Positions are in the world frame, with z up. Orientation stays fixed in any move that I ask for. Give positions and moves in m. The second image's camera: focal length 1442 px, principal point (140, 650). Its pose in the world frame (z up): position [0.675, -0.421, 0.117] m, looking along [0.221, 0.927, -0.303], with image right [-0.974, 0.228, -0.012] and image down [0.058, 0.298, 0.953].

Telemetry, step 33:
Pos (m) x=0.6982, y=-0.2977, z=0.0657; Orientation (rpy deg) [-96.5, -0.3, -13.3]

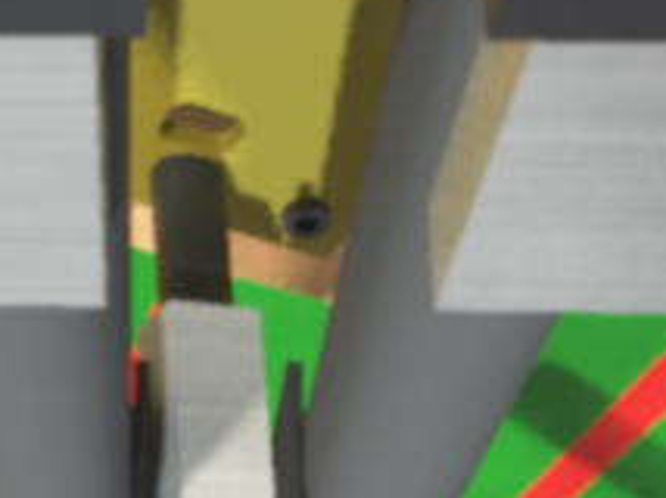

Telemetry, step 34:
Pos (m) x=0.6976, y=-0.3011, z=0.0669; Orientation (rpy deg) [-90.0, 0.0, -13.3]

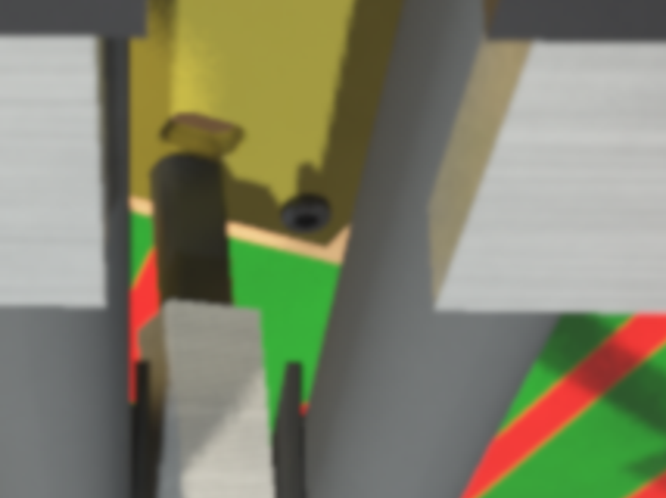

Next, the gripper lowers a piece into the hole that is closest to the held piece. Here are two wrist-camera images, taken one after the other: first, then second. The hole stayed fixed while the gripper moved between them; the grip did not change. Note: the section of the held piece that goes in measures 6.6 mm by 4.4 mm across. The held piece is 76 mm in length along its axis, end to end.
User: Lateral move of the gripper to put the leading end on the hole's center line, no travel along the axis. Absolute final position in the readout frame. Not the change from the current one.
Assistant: x=0.6955, y=-0.3041, z=0.0669
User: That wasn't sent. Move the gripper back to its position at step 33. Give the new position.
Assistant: x=0.6982, y=-0.2977, z=0.0657
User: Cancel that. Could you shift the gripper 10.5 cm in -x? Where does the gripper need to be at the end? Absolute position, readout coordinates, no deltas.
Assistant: x=0.5926, y=-0.3011, z=0.0669
